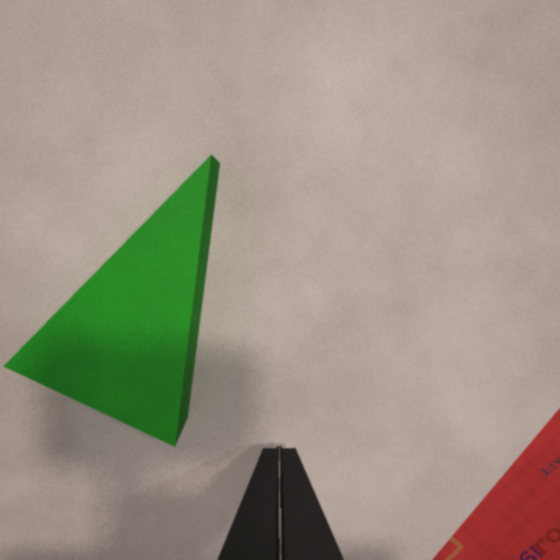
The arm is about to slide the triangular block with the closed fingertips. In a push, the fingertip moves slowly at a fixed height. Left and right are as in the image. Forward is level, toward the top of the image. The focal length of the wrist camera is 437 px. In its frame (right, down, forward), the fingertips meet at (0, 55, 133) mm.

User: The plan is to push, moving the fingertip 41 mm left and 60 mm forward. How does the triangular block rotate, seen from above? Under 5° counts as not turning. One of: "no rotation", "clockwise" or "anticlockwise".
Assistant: anticlockwise

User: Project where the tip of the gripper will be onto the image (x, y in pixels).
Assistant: (133, 264)

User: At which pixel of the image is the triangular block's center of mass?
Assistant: (138, 319)

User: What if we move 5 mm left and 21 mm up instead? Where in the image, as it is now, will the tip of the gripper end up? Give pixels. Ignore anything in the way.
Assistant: (260, 506)
